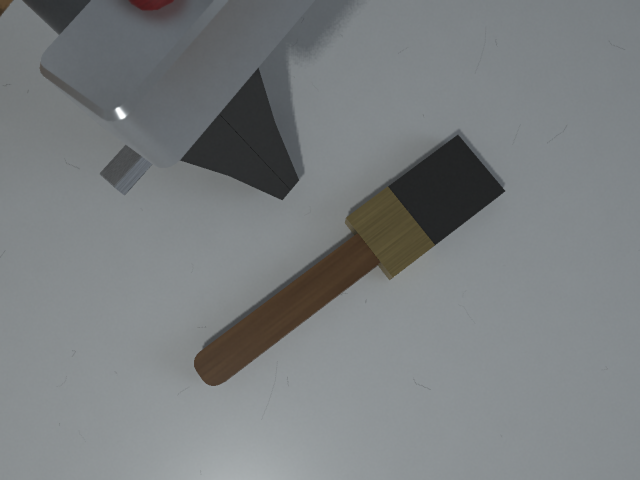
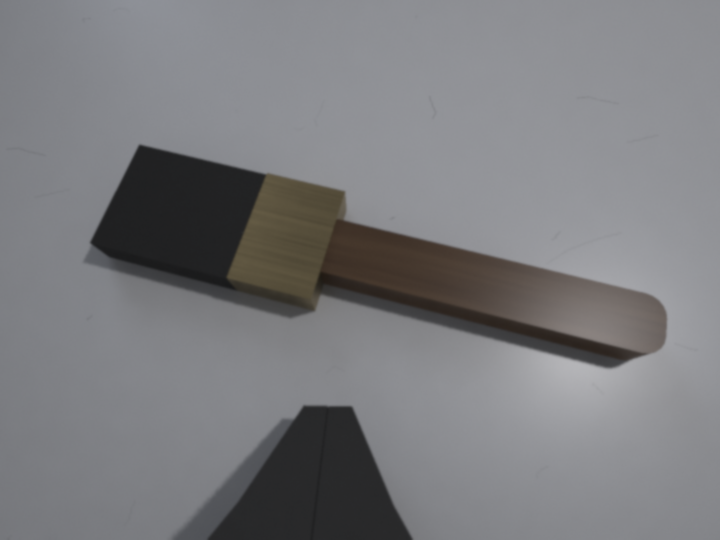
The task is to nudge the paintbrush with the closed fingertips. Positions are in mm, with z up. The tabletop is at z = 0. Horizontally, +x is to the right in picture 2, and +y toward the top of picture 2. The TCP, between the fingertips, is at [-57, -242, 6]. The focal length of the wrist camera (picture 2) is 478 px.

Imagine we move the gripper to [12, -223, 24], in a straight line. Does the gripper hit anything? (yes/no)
no

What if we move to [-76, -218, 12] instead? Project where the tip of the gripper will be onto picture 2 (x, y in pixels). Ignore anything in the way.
[260, 339]

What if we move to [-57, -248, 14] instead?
[326, 451]

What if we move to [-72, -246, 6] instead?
[275, 444]
